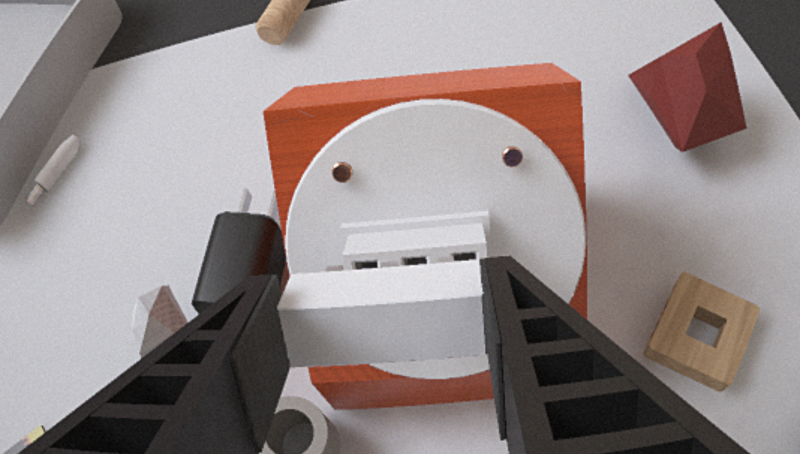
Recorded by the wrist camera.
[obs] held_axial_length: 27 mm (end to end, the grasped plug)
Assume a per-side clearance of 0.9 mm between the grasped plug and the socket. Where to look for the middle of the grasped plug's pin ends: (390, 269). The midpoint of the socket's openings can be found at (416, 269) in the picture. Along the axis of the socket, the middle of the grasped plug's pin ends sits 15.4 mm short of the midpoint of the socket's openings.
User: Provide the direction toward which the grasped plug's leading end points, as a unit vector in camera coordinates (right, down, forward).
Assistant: [-0.01, -0.26, 0.97]

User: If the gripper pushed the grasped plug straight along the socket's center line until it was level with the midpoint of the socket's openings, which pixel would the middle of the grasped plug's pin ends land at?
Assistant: (393, 242)

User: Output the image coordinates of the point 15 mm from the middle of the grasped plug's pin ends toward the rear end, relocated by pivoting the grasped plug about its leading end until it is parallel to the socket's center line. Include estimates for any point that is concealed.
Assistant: (386, 300)

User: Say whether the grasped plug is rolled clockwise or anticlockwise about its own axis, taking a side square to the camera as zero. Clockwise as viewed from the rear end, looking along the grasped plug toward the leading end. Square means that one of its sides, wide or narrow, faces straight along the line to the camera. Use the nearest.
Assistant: Anticlockwise

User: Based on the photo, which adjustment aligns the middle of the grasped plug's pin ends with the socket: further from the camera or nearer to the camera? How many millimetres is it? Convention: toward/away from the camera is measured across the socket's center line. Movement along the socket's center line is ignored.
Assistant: 6.4 mm further

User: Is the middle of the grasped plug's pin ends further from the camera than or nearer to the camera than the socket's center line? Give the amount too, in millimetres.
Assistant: 6.4 mm nearer

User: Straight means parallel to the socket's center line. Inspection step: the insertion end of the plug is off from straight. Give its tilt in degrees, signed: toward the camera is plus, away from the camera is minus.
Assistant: 2°

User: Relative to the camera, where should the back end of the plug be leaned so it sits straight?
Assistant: Toward the camera

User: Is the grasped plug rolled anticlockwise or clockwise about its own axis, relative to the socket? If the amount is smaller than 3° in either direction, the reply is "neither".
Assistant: neither

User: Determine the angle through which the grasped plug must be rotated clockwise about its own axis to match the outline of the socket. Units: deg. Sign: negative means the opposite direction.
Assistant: 0
